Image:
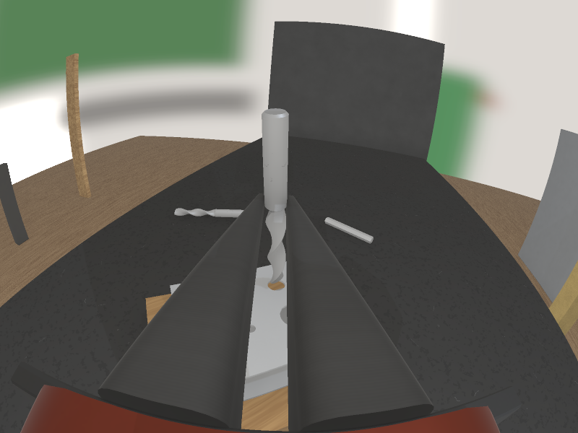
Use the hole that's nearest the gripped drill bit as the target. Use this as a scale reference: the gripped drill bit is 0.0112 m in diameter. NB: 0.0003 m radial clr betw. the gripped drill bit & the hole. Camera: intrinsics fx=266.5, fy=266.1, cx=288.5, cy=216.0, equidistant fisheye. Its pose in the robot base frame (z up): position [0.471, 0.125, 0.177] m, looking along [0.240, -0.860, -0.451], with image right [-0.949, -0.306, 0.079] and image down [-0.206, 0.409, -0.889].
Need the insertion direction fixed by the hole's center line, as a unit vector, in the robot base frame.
[0.00, 0.00, -1.00]
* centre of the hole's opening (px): [276, 284]
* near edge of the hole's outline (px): [275, 290]
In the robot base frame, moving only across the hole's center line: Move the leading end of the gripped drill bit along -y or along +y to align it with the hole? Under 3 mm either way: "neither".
neither
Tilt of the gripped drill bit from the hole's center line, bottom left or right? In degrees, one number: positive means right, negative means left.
3.1
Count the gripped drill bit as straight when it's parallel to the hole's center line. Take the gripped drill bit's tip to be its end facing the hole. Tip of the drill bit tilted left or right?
Right
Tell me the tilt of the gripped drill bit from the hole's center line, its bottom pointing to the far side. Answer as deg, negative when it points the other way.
12.7
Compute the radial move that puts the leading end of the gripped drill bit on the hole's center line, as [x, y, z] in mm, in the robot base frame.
[0.2, 0.0, 0.0]
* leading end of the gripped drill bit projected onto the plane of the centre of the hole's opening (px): [276, 284]
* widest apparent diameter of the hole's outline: 17 px
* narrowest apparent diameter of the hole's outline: 11 px
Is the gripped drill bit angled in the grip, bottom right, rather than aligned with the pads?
yes
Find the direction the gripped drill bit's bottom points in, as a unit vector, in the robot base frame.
[0.01, -0.23, -0.97]
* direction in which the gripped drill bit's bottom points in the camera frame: [-0.02, 0.77, 0.64]
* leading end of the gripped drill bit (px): [277, 278]
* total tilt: 13.1°
